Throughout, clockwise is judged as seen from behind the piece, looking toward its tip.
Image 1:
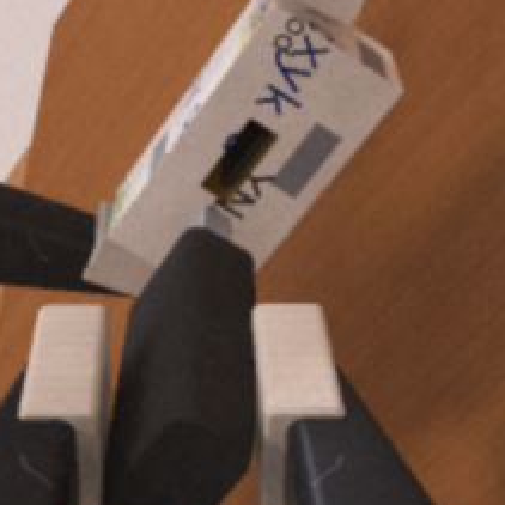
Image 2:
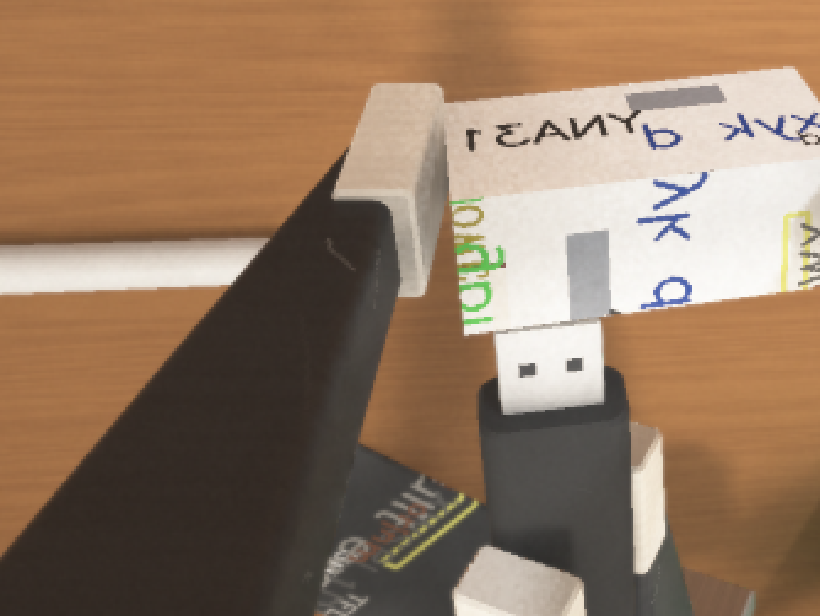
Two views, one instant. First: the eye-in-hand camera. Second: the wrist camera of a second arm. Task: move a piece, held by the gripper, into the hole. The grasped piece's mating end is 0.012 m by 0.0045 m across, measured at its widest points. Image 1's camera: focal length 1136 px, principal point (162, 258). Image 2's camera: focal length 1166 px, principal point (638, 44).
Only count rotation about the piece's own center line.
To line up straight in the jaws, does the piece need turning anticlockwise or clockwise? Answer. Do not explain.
anticlockwise

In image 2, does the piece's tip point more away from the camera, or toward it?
toward
